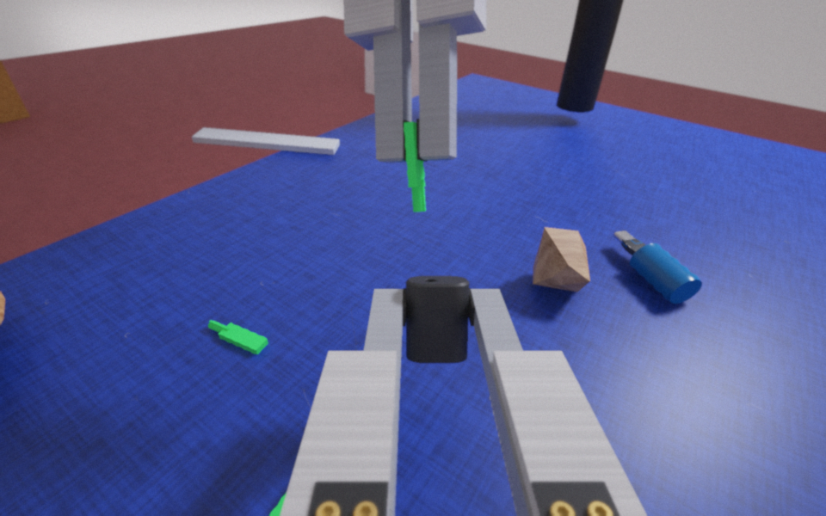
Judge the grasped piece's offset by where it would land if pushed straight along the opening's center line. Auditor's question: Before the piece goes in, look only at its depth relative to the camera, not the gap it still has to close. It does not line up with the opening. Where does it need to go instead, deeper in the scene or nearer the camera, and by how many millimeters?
Nearer the camera, 6.0 mm
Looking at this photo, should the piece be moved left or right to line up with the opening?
It should be moved right.
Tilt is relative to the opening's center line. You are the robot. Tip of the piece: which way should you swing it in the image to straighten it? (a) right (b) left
b
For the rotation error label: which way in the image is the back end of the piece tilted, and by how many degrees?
Left, 4°
